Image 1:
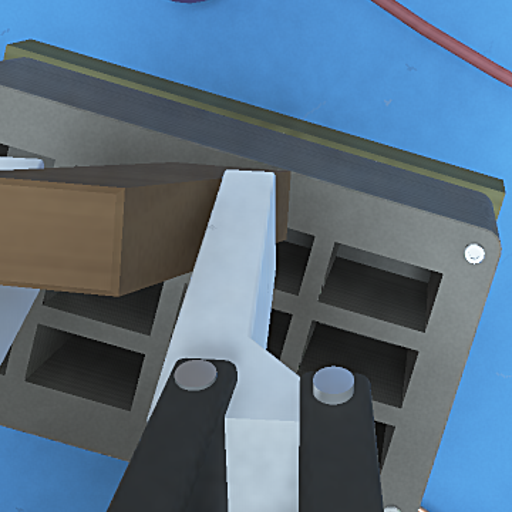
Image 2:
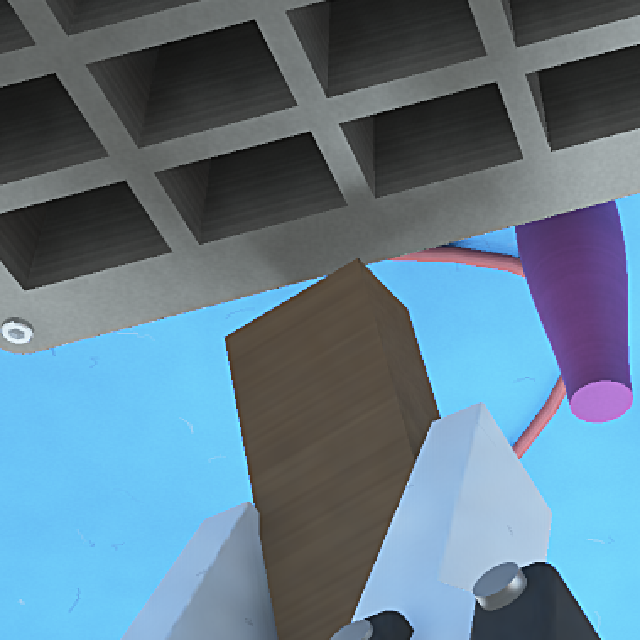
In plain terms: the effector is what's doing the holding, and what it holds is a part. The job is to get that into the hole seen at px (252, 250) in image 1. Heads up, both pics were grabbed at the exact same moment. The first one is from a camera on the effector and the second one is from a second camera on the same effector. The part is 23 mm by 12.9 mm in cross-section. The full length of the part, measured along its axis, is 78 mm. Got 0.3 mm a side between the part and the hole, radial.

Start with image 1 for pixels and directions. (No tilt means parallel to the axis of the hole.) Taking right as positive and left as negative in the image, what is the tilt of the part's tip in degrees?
7°
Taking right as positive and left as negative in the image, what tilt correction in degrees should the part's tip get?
-7°
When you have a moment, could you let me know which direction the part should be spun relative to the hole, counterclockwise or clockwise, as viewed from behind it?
Clockwise
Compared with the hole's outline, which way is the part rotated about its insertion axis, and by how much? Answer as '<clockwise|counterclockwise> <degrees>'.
counterclockwise 13
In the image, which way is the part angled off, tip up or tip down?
Tip down
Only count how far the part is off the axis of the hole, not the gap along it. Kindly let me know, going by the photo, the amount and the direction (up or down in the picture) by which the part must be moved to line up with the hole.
Down, 13.9 mm
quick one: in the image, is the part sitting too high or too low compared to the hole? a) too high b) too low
a
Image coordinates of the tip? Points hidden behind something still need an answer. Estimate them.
[231, 200]
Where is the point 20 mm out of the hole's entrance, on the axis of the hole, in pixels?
[233, 275]
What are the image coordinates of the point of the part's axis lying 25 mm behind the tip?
[184, 208]
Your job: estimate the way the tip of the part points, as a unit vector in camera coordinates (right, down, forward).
[0.13, -0.05, 0.99]
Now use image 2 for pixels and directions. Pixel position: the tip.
[317, 319]
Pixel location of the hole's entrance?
[253, 189]
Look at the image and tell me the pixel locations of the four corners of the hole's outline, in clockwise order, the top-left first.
[153, 172], [310, 130], [348, 205], [199, 245]
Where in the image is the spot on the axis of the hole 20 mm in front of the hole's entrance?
[245, 274]
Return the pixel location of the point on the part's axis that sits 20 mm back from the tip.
[340, 417]
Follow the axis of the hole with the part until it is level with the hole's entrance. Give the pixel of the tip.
[319, 250]
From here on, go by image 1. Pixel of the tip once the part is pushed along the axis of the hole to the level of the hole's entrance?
[247, 184]
